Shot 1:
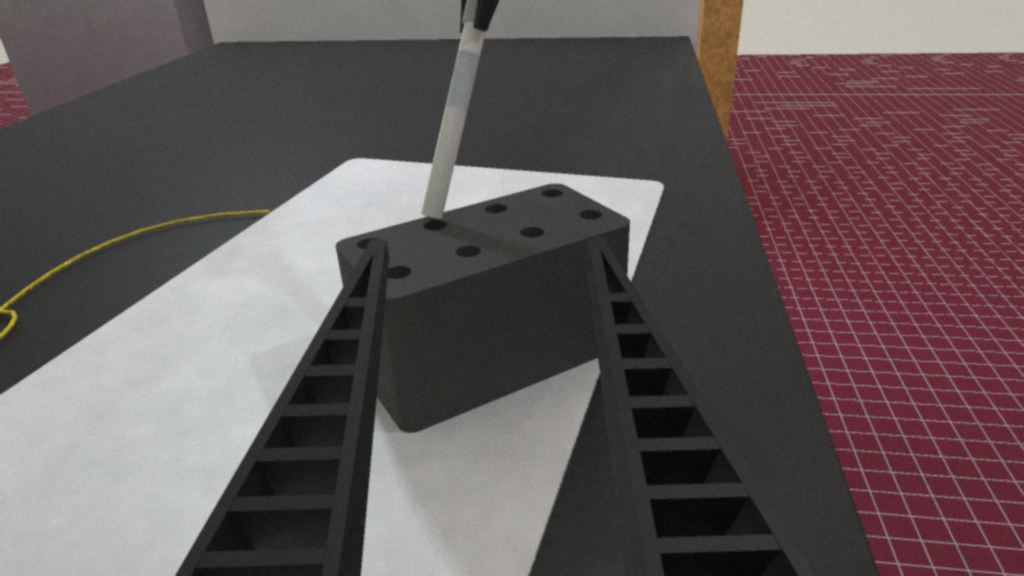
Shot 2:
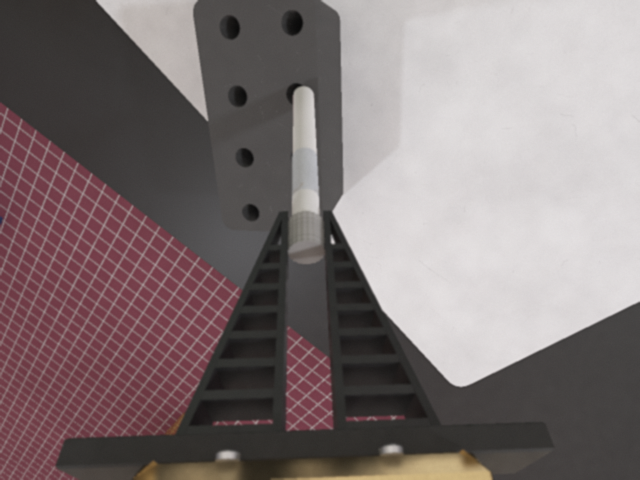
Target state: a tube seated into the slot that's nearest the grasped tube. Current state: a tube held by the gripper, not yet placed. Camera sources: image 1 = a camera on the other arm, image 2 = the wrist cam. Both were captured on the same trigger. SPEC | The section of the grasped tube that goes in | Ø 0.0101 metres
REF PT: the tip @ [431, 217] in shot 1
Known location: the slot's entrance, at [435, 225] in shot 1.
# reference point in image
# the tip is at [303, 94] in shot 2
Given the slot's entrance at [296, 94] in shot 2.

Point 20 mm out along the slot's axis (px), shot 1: [431, 184]
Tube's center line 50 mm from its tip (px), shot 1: [455, 111]
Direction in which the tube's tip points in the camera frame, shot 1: [-0.23, 0.97, 0.08]
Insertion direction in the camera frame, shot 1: [0.04, 0.86, 0.50]
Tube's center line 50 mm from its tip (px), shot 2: [304, 155]
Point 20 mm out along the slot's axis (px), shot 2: [284, 96]
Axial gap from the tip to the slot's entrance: 0.0024 m
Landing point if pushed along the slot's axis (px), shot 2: [304, 94]
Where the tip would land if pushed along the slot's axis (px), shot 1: [431, 221]
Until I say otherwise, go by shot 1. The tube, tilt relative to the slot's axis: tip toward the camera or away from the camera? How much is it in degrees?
Toward, 23.2°
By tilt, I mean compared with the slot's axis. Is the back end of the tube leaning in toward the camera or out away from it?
away
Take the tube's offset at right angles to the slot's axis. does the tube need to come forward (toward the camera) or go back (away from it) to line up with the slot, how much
forward, 4.2 mm
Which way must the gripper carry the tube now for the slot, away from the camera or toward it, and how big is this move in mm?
Toward the camera, 4.2 mm.
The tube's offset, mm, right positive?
-1.5 mm
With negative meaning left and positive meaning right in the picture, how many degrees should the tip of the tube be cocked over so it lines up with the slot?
18.9°
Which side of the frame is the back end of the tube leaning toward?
Right
